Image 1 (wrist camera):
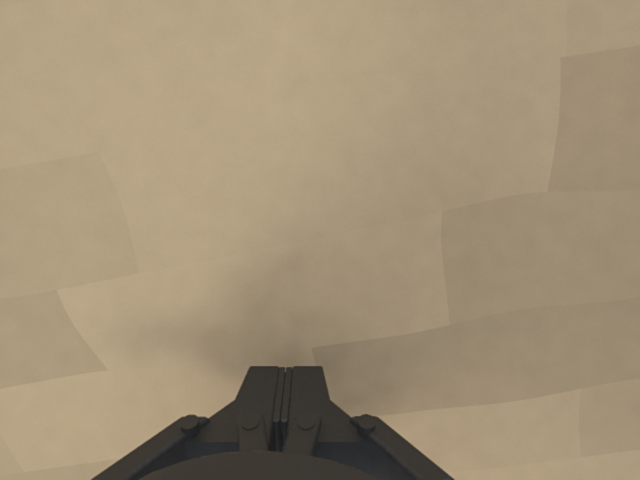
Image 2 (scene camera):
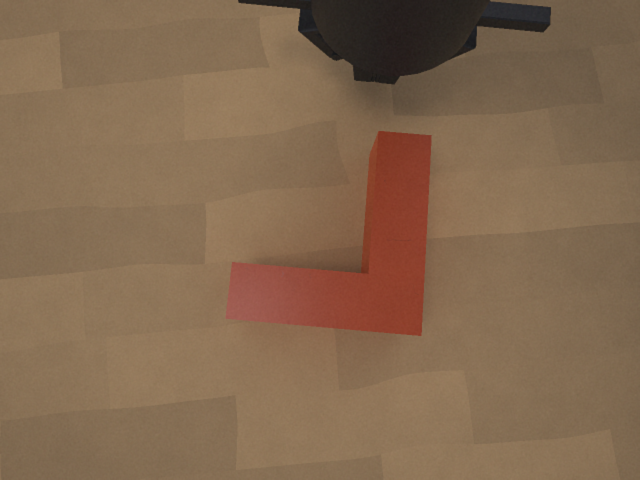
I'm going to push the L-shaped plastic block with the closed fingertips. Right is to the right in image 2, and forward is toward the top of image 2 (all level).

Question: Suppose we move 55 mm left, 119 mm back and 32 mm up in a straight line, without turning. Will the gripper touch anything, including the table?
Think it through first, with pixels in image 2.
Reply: Path of the gripper's tip: (375, 69) to (263, 287)
Height above the table: 8 mm to 40 mm
After 42 mm, a finger hits the L-shaped plastic block at (382, 131).
Answer: Yes
